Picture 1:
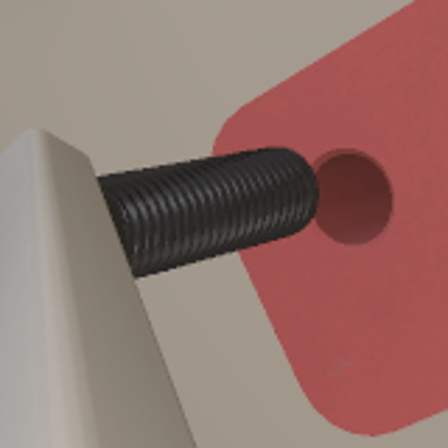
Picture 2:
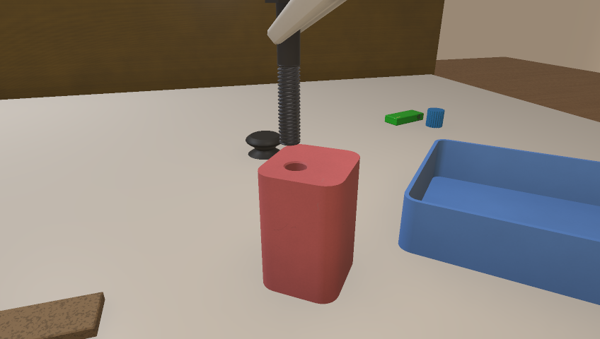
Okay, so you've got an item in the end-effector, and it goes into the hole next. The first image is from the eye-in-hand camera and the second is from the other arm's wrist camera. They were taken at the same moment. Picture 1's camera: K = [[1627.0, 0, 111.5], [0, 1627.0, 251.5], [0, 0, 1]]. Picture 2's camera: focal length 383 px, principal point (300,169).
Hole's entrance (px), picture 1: (347,200)
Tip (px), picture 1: (280,191)
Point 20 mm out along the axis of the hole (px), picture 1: (253,223)
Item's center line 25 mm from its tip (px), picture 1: (144,221)
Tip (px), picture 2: (289,142)
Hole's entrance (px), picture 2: (296,165)
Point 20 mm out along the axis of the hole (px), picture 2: (295,124)
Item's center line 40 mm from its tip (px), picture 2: (288,50)
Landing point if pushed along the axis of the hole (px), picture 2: (289,165)
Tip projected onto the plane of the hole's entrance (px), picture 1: (332,179)
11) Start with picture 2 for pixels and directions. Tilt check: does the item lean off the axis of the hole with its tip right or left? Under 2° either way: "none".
none
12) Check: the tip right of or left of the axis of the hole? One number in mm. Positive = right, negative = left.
-2.8
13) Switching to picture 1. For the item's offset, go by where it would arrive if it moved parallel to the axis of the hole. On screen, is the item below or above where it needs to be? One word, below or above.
above
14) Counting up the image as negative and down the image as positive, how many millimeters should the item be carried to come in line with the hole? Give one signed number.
+2.6 mm
